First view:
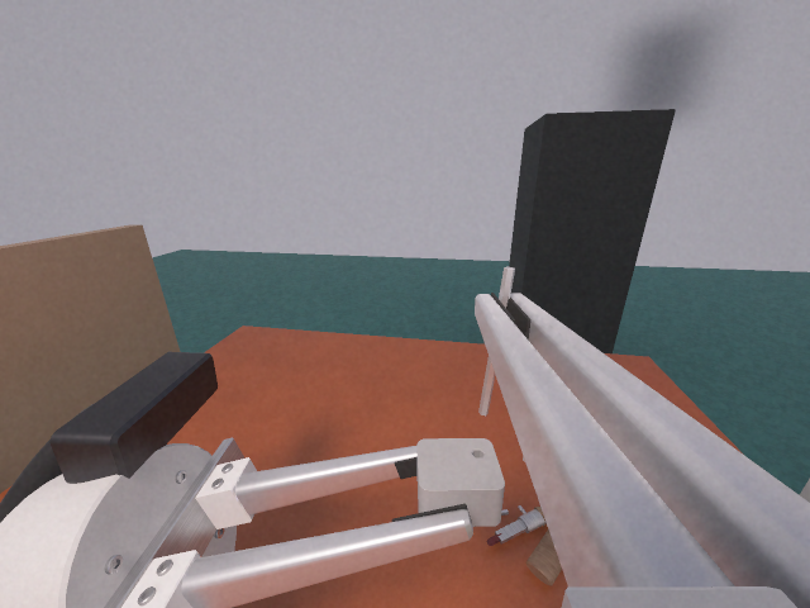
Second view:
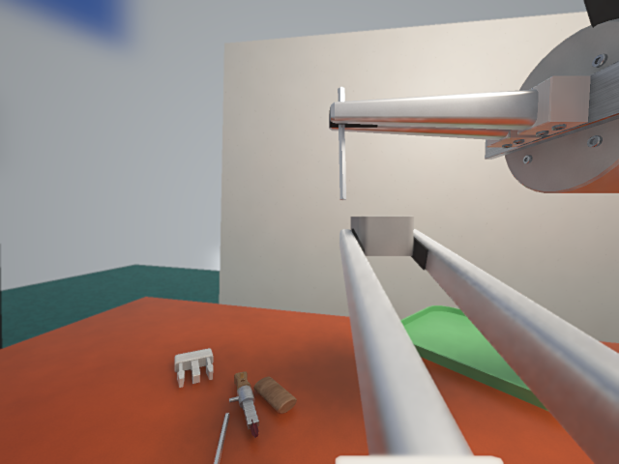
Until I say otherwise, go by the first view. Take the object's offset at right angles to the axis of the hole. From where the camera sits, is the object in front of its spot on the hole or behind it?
behind

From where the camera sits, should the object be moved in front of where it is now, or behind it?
in front

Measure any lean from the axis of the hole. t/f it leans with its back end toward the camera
false

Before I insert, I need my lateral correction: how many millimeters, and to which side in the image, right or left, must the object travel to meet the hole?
0.7 mm, left

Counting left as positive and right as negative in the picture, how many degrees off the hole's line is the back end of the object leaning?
-5°

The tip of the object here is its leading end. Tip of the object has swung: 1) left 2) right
1
